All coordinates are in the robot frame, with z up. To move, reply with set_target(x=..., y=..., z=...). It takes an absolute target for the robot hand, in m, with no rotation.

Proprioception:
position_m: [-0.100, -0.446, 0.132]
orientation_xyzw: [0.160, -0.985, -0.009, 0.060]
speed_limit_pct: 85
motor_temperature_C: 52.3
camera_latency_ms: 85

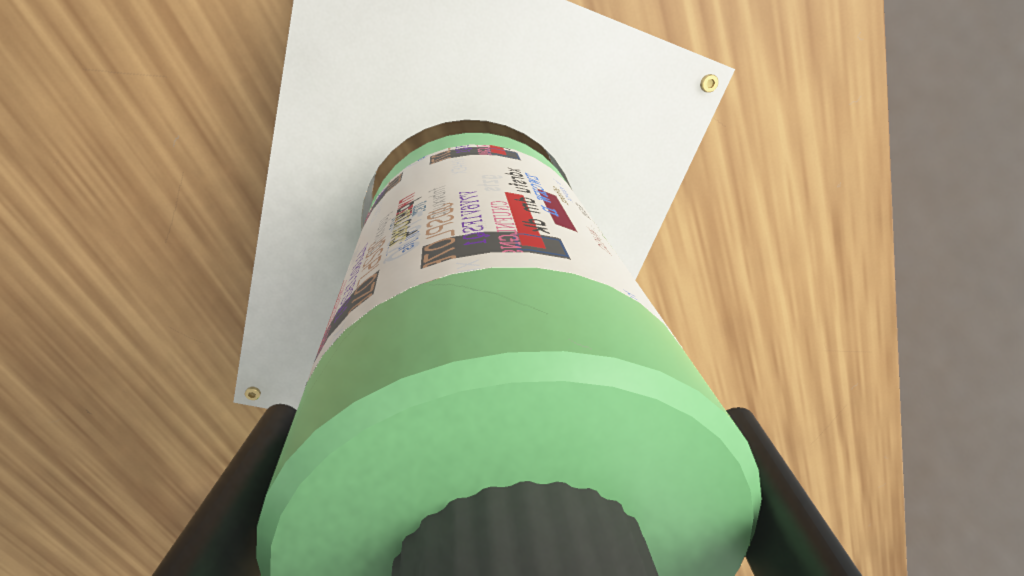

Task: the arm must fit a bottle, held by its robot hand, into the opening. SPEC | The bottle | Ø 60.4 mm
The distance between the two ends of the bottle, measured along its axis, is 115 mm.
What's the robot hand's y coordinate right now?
-0.446 m
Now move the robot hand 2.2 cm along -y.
set_target(x=-0.100, y=-0.468, z=0.132)
